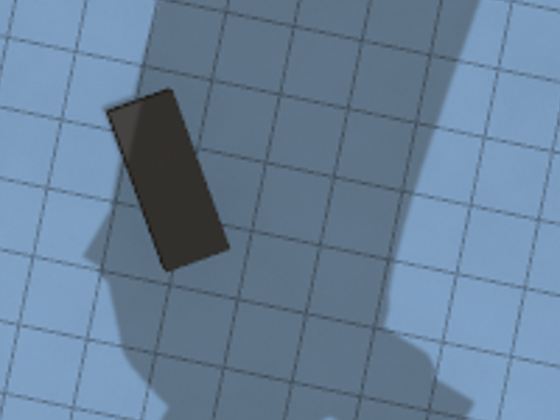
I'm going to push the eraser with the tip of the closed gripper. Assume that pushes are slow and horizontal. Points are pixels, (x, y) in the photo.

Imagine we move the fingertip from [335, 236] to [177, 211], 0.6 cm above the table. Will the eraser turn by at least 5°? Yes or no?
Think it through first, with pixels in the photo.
In the photo, it goes mostly left.
The center of mass is at [167, 179].
The push's line passes below the center of mass.
Pushing left, below the center of mass, turns it clockwise.
Answer: Yes
